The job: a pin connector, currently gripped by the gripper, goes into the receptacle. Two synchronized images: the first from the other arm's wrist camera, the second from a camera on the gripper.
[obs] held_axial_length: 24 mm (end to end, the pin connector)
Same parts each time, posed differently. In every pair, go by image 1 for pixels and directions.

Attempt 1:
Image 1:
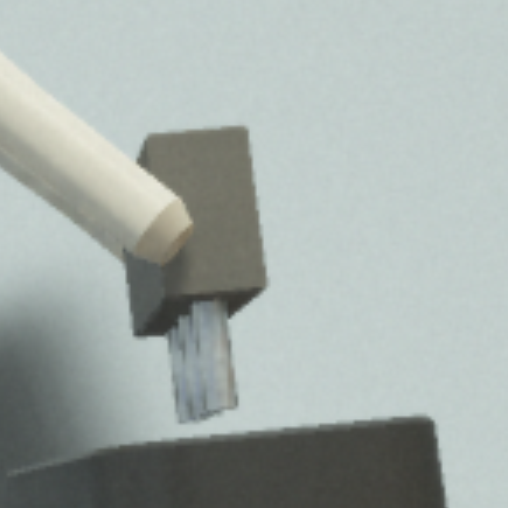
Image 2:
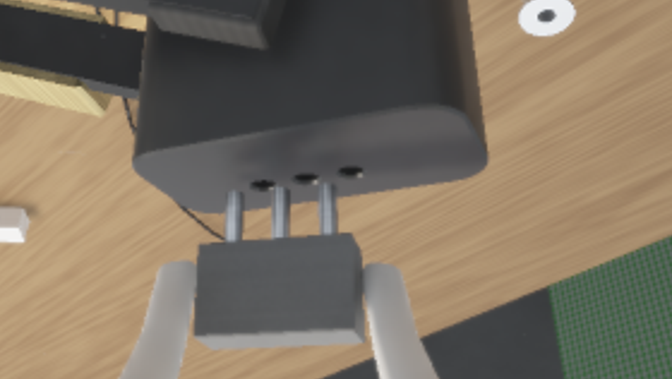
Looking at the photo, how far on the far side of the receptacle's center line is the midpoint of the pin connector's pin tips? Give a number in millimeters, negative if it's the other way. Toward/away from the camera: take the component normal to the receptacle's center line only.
-4.3

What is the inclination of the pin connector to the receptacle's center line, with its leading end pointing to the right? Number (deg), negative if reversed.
0.0

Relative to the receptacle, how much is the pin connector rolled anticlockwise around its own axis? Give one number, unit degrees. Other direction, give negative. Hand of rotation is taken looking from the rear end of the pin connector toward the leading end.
-8.6

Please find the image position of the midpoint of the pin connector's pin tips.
x=206, y=416

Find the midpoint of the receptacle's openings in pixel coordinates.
x=229, y=443

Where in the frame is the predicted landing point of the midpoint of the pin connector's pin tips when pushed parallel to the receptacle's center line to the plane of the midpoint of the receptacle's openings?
x=209, y=444

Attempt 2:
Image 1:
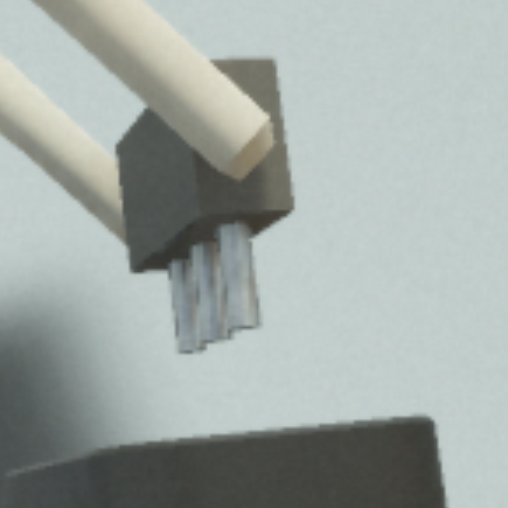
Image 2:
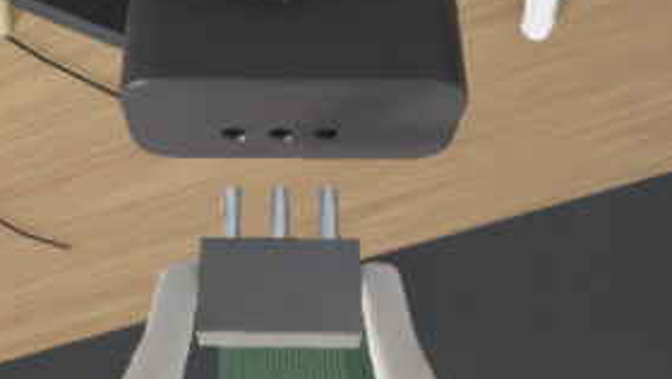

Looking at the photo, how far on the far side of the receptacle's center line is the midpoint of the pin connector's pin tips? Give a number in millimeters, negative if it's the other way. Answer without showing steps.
0.0

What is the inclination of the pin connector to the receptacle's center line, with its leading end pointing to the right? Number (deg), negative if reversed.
0.0

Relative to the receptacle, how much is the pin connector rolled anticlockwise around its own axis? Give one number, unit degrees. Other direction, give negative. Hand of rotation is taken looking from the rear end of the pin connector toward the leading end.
0.0

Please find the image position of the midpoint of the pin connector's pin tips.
x=217, y=340

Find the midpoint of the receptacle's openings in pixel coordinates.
x=229, y=443

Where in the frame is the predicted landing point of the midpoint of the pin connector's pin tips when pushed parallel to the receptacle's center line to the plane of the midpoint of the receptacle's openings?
x=229, y=443

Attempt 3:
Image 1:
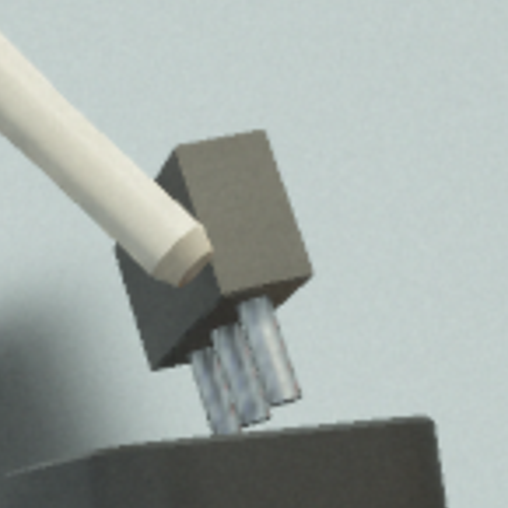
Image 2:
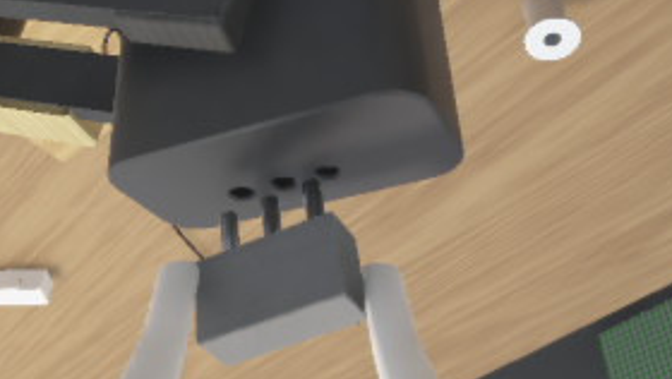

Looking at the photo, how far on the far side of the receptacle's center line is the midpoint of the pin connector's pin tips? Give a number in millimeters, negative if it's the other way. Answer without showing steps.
-2.8

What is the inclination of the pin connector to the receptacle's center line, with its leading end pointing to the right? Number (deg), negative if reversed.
10.4

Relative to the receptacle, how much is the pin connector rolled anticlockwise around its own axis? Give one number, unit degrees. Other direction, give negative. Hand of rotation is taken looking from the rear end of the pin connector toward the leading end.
0.6

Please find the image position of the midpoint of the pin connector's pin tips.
x=255, y=422

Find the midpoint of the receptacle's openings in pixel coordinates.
x=229, y=443

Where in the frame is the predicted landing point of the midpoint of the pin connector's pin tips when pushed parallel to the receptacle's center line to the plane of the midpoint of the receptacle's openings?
x=258, y=439

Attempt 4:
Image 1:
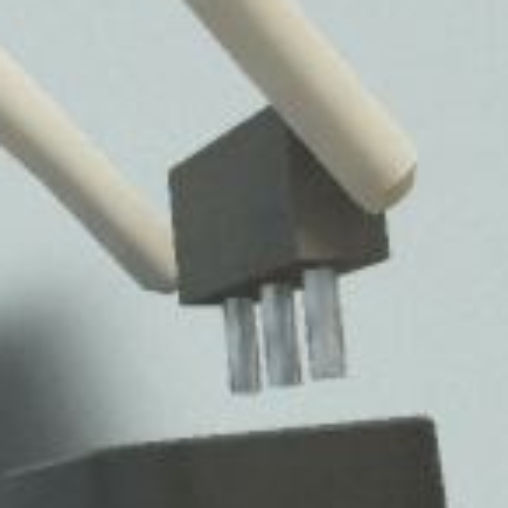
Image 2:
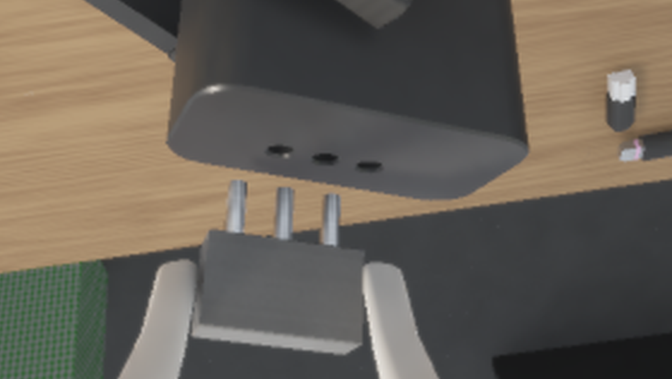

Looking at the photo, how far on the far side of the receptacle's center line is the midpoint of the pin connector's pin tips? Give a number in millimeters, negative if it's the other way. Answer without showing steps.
-3.5

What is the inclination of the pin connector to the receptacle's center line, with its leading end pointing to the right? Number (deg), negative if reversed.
-1.8

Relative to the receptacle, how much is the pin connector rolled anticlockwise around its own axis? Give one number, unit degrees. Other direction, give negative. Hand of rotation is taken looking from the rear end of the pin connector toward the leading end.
6.7

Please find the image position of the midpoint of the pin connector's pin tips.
x=285, y=386

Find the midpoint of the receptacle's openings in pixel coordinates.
x=229, y=443

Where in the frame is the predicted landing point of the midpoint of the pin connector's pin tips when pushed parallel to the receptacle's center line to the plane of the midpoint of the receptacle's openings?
x=291, y=435

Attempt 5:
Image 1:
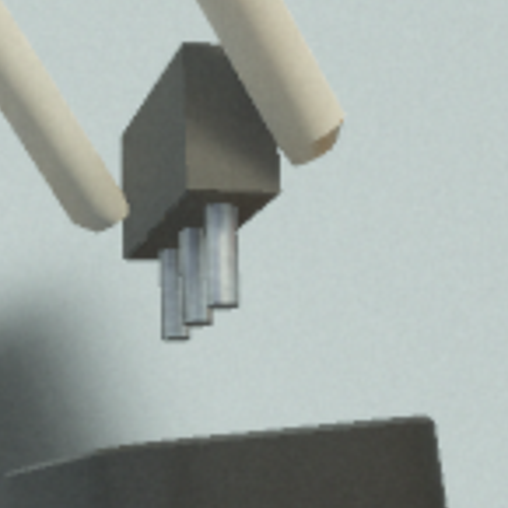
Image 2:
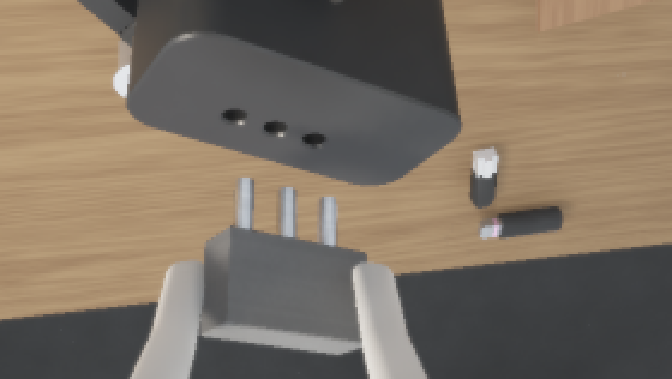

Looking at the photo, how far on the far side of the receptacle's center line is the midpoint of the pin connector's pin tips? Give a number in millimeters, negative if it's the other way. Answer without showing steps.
1.1

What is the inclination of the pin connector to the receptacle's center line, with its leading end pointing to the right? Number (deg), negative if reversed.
-4.7

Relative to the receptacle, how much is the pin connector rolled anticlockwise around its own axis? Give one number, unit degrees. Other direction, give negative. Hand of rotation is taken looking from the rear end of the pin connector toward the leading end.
-0.6

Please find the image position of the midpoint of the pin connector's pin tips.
x=198, y=323

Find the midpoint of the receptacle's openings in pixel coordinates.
x=229, y=443

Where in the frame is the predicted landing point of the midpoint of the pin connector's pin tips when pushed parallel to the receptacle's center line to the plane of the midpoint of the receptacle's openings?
x=213, y=445
